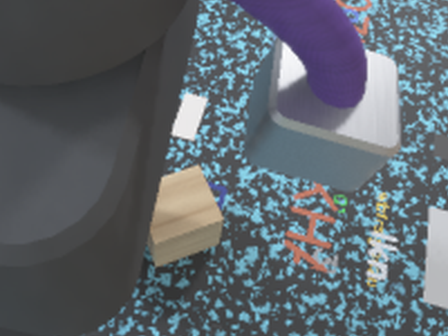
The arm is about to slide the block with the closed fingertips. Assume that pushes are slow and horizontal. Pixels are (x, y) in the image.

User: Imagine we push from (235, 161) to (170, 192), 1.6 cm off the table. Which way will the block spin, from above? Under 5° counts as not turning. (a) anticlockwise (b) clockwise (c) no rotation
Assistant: a
